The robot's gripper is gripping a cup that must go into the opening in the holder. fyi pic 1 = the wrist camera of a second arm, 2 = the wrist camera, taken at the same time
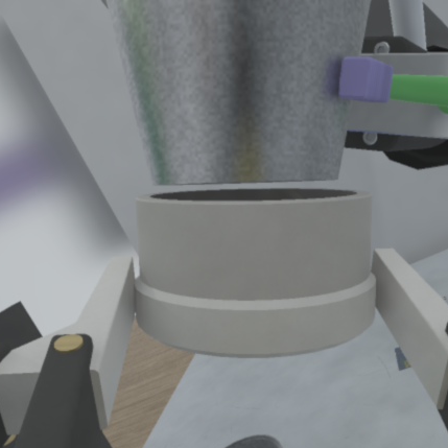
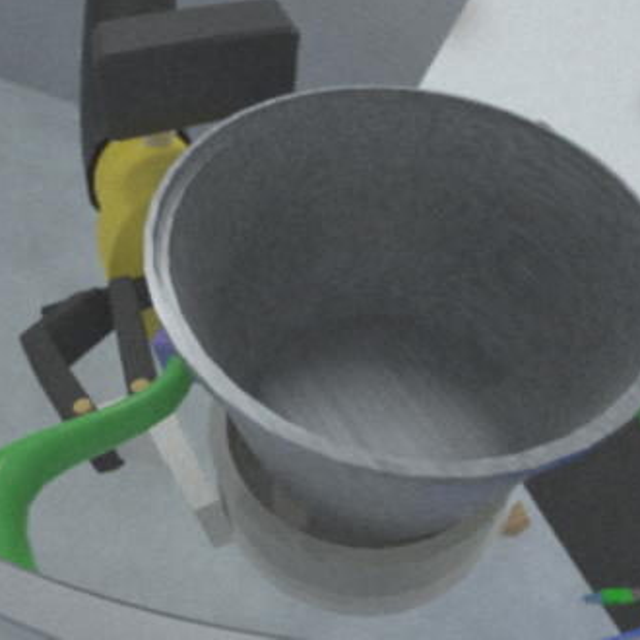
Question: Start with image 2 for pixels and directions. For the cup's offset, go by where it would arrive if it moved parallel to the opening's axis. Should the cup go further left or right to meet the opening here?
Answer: left
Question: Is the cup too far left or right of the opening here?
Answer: right
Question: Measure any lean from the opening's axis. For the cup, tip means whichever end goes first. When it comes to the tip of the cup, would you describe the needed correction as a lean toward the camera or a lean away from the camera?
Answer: Toward
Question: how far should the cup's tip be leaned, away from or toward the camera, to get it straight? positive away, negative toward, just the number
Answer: -2°
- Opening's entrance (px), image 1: [253, 193]
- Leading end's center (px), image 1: [245, 182]
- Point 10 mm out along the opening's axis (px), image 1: [252, 153]
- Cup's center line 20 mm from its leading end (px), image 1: [242, 101]
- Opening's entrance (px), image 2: [367, 416]
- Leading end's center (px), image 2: [385, 414]
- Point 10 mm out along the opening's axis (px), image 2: [370, 385]
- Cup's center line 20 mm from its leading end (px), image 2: [399, 348]
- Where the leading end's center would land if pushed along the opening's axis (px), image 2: [383, 422]
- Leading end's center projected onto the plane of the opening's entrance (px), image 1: [245, 193]
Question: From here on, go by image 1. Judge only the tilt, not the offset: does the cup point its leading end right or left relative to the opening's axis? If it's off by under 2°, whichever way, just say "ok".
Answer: ok
